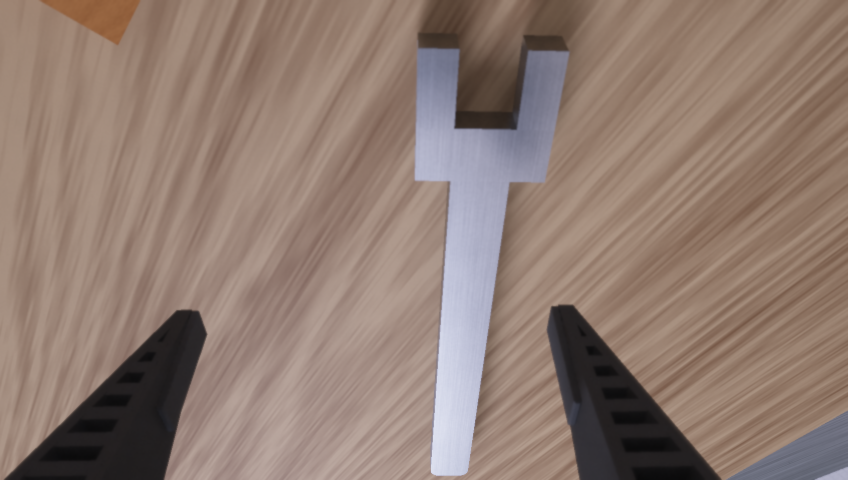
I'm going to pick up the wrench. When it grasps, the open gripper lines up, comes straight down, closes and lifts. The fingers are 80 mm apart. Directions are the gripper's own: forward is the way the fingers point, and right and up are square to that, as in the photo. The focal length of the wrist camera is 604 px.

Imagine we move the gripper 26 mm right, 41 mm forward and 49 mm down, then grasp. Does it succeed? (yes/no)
yes

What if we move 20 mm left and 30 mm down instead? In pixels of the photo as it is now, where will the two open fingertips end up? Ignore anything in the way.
[153, 400] and [456, 395]

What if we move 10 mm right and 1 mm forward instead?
[249, 316] and [590, 312]

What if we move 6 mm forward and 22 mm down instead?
[230, 360] and [534, 356]

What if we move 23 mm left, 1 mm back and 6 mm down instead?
[110, 341] and [448, 336]

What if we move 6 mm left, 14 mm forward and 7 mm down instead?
[203, 300] and [513, 296]

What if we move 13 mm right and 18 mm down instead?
[273, 370] and [591, 366]
